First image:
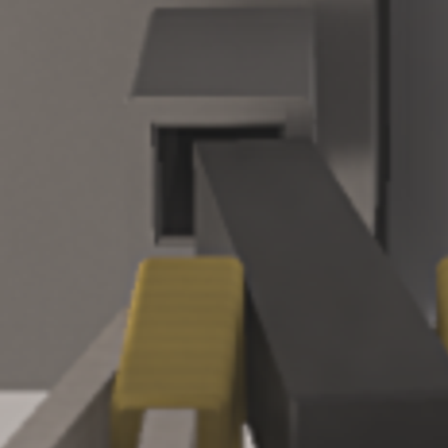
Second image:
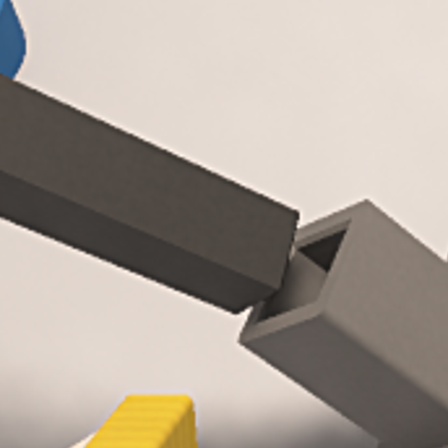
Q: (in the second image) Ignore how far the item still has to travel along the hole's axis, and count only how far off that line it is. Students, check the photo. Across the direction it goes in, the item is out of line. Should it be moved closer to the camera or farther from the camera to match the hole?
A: Closer
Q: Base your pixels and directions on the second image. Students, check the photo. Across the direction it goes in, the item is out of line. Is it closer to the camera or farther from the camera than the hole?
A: Farther
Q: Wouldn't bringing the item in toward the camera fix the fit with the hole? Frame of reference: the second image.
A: Yes
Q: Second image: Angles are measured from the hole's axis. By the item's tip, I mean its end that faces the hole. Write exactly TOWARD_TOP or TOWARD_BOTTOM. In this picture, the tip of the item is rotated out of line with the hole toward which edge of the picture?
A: TOWARD_TOP
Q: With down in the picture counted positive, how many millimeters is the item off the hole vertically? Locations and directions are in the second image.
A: 1.4 mm
